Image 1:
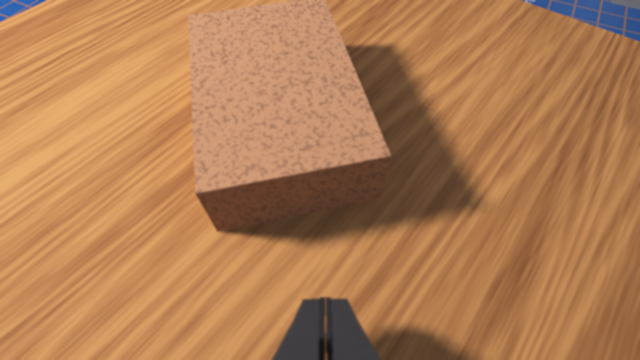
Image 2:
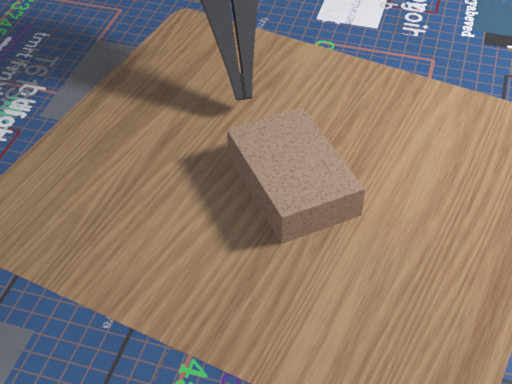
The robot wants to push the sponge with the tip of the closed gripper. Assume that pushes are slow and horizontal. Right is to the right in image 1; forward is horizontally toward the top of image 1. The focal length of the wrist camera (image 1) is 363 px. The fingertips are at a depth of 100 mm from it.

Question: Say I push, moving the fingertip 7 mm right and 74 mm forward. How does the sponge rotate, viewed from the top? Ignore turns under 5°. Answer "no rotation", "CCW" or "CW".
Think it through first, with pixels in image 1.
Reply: The push goes from [325, 318] to [343, 119].
In image 1, it goes mostly up.
The center of mass is at [277, 99].
The push's line passes right of the center of mass.
Pushing up, right of the center of mass, turns it counterclockwise.
Answer: CCW

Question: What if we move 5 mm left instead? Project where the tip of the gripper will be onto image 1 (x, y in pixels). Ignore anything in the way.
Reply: [307, 318]
